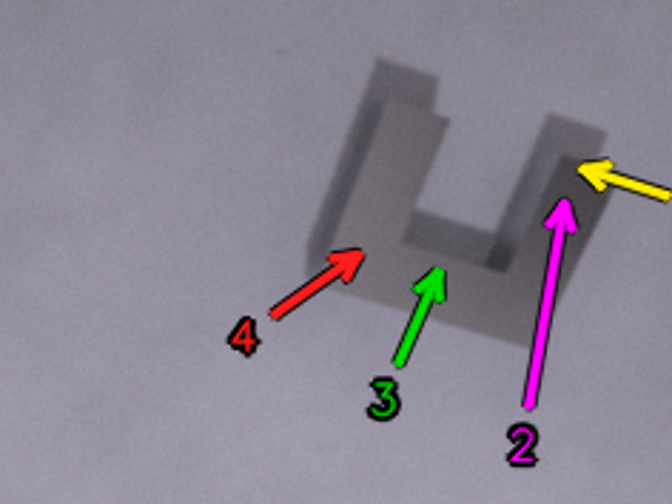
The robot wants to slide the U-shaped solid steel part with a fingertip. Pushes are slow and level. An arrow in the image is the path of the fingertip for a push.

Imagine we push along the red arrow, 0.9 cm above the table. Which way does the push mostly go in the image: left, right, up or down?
right

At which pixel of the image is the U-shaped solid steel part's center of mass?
[449, 241]

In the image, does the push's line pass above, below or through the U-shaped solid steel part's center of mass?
Above it

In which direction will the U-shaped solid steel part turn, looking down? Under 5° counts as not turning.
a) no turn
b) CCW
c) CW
c
